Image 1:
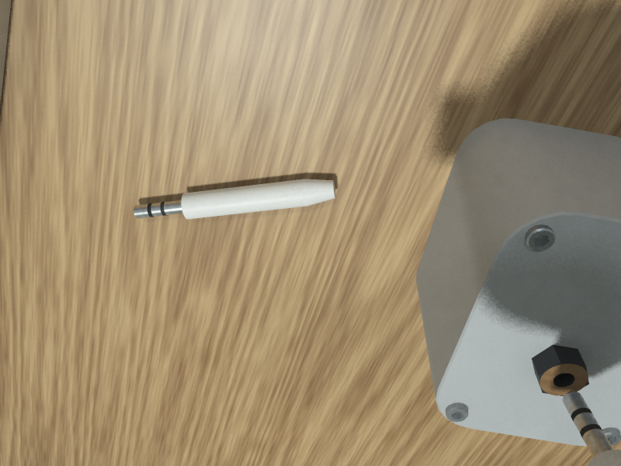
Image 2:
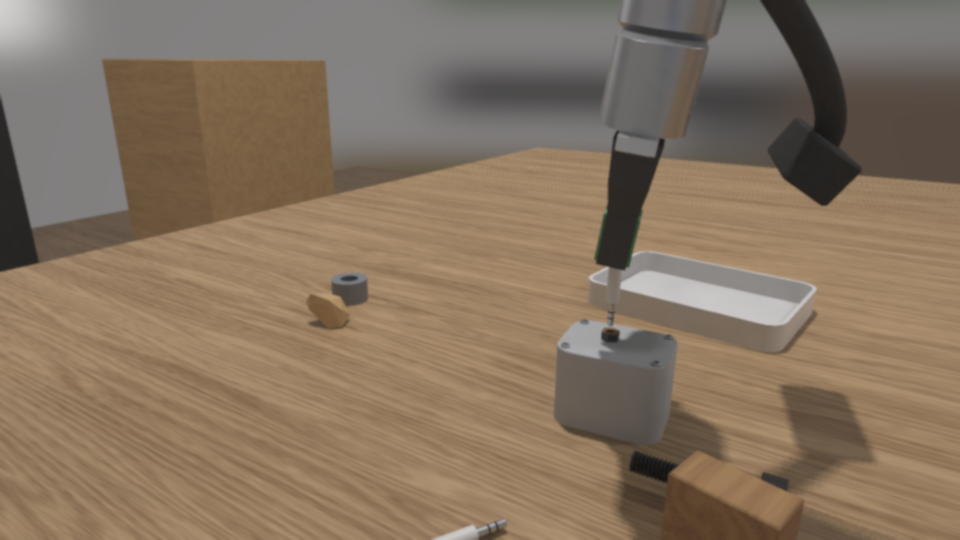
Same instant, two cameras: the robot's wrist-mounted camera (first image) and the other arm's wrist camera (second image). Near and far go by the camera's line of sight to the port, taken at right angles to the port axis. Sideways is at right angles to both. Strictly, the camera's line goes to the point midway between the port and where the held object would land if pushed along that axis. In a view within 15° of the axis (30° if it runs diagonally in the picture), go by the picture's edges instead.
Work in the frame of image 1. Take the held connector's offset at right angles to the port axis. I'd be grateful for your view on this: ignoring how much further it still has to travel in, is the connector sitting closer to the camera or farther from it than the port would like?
farther
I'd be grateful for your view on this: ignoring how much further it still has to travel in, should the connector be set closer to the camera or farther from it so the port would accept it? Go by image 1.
closer
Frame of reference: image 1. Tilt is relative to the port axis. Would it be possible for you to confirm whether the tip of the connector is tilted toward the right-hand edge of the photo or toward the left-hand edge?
It is tilted toward the left-hand edge.
